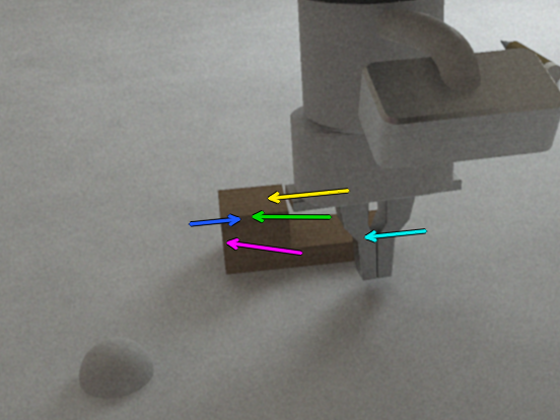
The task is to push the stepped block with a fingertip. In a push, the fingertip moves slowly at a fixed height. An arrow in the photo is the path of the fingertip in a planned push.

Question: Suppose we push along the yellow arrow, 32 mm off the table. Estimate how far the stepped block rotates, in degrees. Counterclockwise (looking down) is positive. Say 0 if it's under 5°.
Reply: 8
